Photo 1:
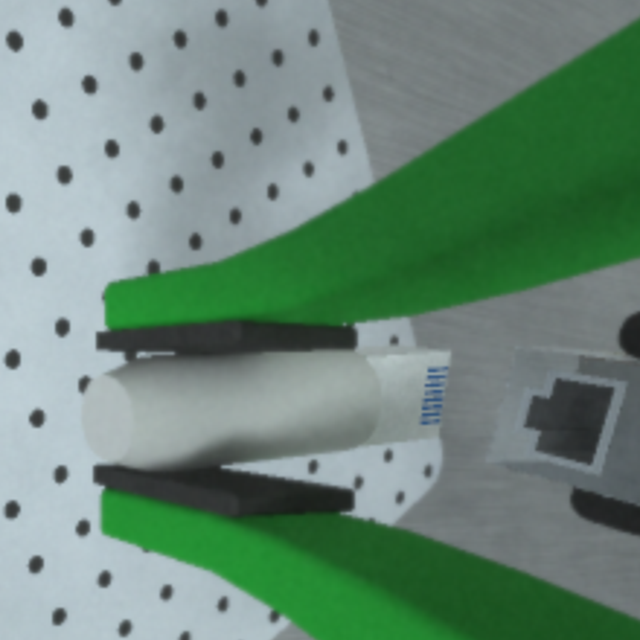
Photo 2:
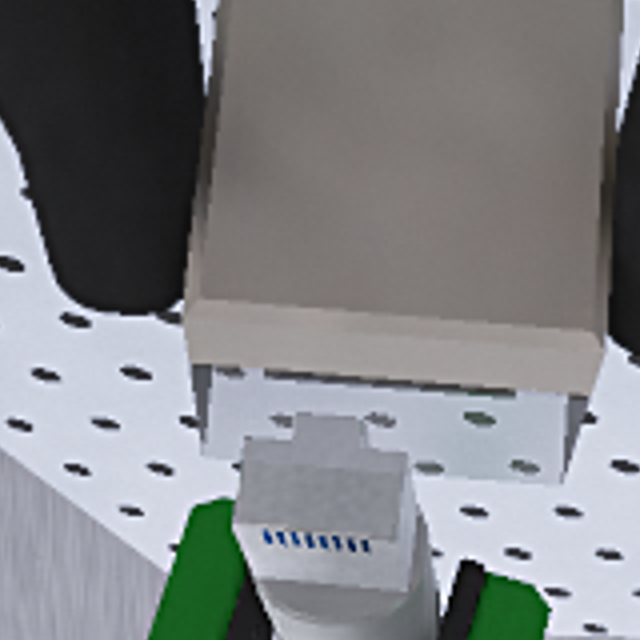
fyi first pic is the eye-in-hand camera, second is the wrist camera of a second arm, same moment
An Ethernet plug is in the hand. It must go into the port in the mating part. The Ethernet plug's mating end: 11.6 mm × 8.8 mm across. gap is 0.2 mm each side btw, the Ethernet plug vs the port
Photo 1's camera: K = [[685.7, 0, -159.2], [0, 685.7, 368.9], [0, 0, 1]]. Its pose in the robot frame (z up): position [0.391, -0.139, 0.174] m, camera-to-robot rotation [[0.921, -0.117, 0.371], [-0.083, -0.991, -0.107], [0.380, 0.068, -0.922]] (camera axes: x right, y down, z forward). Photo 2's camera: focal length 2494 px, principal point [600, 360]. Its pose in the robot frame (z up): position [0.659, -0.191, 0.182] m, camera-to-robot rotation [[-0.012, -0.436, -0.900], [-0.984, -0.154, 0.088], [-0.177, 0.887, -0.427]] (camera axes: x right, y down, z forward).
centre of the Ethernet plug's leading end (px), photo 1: [418, 390]
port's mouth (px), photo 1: [573, 420]
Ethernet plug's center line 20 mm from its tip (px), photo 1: [304, 400]
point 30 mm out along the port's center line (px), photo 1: [435, 420]
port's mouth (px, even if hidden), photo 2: [397, 311]
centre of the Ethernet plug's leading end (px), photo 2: [319, 487]
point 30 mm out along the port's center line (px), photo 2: [384, 461]
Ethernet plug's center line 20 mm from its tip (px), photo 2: [342, 559]
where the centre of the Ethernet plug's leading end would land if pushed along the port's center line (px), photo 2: [319, 314]
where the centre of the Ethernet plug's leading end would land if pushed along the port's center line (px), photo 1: [586, 394]

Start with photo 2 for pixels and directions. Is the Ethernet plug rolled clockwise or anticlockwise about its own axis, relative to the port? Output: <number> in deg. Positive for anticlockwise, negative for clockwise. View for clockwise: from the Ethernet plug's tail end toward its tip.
2

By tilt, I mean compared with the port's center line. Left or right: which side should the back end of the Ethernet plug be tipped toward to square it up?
Left

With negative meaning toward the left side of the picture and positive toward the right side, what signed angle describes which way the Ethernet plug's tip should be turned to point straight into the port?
+5°

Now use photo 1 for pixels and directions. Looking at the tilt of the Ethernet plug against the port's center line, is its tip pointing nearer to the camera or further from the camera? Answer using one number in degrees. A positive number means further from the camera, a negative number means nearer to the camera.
-1
